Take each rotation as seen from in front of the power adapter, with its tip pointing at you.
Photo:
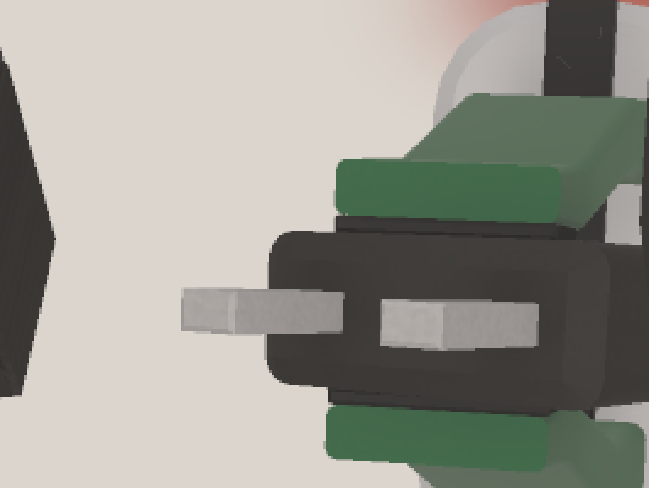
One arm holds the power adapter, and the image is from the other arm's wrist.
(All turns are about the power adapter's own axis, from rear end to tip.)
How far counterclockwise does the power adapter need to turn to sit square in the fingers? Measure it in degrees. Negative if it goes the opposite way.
0
